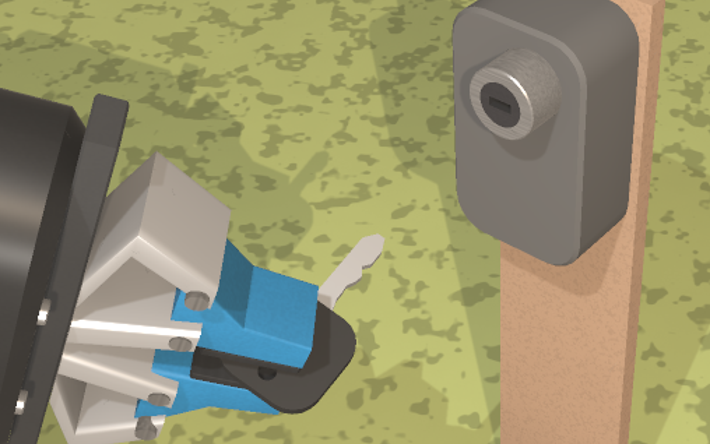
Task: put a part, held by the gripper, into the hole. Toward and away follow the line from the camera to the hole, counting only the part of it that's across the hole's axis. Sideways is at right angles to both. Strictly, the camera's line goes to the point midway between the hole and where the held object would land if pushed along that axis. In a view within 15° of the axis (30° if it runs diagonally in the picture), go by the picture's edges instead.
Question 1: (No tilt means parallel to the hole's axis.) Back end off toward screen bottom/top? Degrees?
Toward screen bottom, 12.2°
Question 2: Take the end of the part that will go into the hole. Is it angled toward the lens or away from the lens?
Toward the lens
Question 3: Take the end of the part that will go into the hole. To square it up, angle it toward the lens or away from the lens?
Away from the lens
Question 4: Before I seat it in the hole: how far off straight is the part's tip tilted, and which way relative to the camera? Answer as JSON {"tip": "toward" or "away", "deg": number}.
{"tip": "toward", "deg": 10.7}
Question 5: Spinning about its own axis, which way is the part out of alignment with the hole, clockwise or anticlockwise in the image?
It's out clockwise.
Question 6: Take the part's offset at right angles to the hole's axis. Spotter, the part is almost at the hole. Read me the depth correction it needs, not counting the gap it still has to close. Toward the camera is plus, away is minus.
+9 mm
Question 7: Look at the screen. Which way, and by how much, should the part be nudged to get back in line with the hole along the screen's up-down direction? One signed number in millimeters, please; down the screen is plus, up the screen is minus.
-8 mm
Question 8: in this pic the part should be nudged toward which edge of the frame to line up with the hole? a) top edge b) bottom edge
a
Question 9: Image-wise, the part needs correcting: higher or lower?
Higher
